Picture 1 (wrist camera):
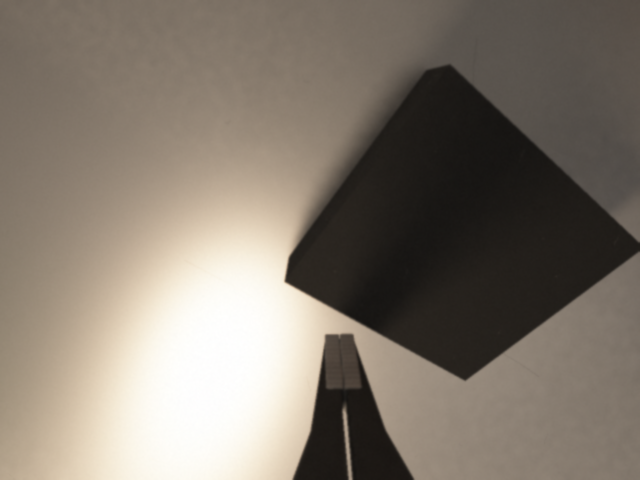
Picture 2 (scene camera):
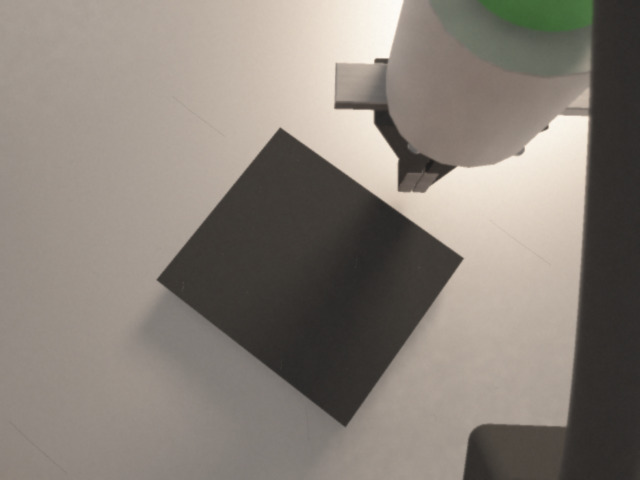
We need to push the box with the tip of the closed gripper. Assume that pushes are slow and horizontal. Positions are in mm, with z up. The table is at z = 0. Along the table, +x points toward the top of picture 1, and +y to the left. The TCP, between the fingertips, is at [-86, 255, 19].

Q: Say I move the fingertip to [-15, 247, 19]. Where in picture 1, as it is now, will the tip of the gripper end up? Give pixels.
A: [362, 221]

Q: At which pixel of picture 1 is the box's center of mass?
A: [449, 252]

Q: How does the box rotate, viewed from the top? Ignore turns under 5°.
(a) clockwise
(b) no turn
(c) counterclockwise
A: a

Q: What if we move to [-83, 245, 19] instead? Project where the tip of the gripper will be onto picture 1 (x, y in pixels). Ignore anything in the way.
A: [358, 339]

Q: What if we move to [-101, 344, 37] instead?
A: [162, 395]
